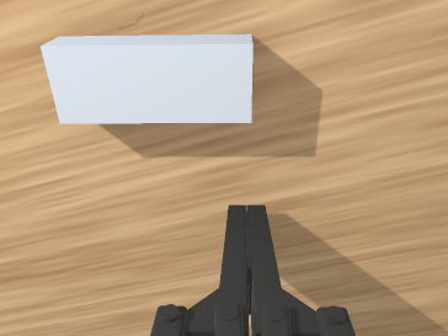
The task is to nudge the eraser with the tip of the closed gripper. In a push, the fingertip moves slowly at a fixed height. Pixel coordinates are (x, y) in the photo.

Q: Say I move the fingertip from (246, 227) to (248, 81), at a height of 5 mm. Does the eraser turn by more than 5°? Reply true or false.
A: true
